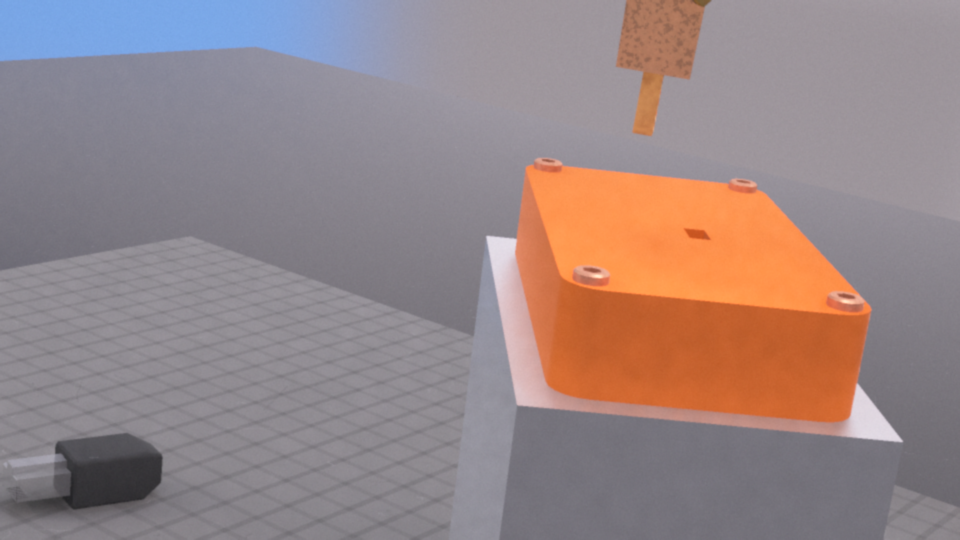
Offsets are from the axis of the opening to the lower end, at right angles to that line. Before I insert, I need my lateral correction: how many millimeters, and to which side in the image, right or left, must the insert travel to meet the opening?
14.5 mm, right

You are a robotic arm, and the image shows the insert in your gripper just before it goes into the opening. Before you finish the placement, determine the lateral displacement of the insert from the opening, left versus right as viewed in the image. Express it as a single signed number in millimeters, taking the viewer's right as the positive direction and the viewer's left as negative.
-14.5 mm

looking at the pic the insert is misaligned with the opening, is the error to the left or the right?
to the left

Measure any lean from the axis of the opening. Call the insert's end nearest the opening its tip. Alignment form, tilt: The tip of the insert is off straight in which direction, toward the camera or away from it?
The tip is off straight by 4.5° toward the camera.

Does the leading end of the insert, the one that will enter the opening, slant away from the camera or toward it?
toward

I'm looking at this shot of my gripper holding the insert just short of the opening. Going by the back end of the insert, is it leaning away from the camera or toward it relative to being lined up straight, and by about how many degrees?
Away from the camera, 4.5°

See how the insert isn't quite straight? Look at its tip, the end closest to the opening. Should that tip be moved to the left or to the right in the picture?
Right

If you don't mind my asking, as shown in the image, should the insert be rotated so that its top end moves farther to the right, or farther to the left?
Its top end should move 1.9° farther to the left.

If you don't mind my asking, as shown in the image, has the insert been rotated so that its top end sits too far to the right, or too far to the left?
Its top end sits 1.9° too far to the right.

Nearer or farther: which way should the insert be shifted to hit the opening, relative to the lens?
Farther

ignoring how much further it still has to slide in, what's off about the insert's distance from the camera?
it's too close
